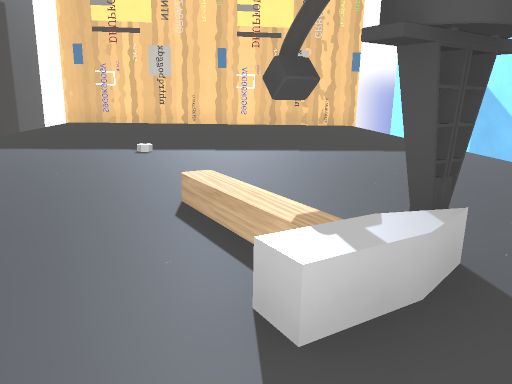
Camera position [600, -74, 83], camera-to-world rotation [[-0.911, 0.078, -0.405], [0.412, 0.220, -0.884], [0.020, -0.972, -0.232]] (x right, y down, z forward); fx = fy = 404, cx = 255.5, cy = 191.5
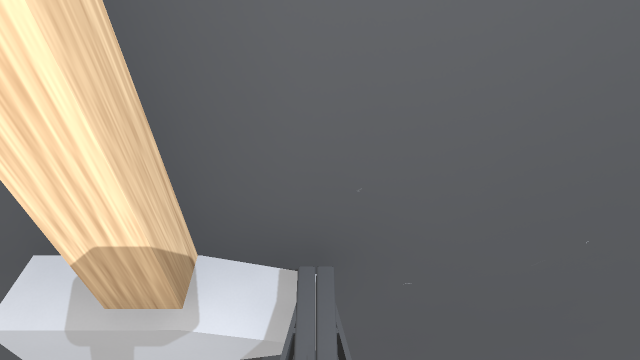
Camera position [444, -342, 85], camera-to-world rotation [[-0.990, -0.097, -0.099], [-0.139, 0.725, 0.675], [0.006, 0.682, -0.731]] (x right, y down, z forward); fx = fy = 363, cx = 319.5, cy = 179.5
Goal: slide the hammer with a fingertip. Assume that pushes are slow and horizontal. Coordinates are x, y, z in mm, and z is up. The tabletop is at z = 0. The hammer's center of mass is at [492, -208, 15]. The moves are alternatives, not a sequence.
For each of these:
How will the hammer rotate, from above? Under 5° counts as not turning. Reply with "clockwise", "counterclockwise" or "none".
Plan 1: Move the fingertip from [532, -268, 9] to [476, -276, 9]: clockwise
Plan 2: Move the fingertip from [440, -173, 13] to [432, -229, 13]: counterclockwise
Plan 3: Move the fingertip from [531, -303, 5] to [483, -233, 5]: clockwise
